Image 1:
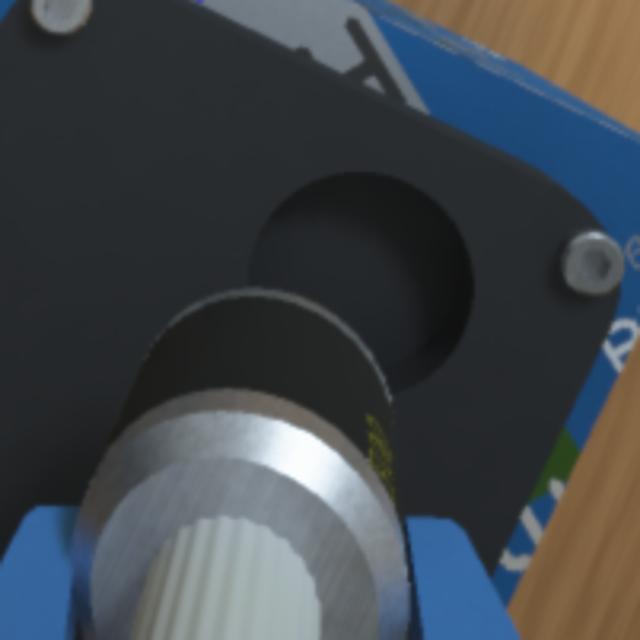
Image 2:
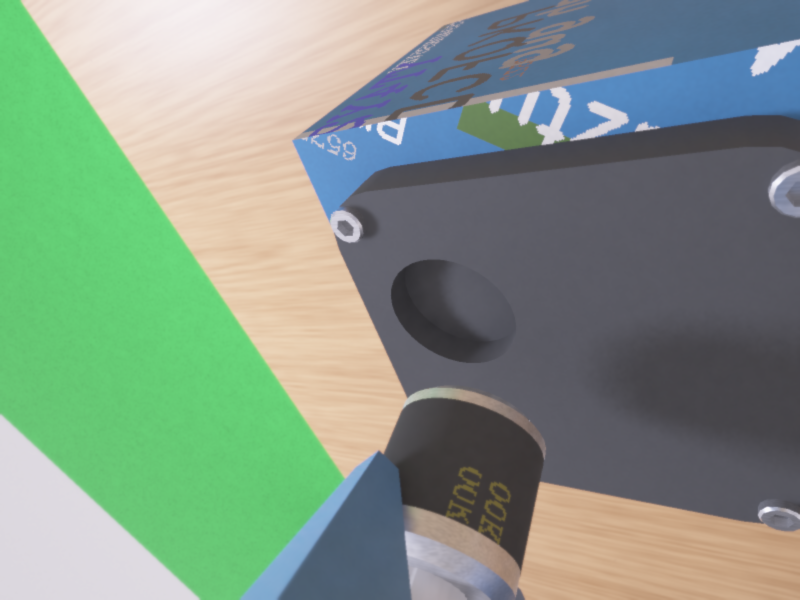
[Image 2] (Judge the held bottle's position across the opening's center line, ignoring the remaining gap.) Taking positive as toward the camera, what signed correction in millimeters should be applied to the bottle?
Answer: +1.7 mm
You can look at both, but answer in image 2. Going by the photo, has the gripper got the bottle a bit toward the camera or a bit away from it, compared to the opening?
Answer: A bit away from the camera, 1.7 mm.
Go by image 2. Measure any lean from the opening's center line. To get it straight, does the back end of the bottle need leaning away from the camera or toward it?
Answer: Toward the camera
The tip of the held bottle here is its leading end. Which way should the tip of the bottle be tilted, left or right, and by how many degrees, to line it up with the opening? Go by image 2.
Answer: Right, 6.0 degrees
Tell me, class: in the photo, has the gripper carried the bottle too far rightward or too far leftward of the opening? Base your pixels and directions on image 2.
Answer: It has carried it too far rightward.
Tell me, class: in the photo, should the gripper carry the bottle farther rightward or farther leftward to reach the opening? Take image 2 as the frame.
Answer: It should carry it farther leftward.
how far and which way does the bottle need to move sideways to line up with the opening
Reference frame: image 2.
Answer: 12.0 mm left
